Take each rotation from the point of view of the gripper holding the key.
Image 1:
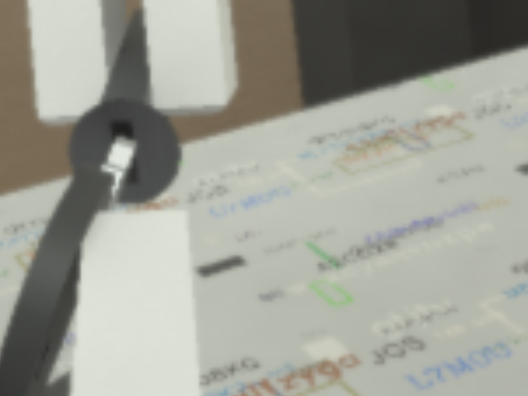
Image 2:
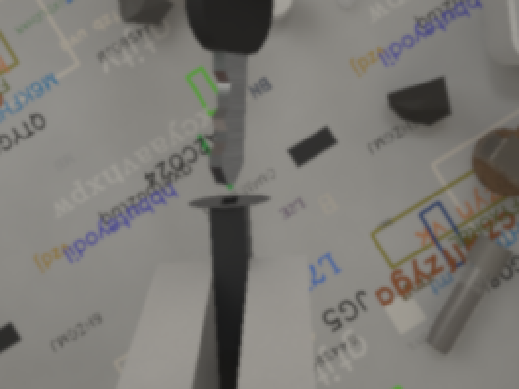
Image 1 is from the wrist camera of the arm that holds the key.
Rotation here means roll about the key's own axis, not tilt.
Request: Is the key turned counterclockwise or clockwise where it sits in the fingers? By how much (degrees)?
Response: Clockwise, 18.8°
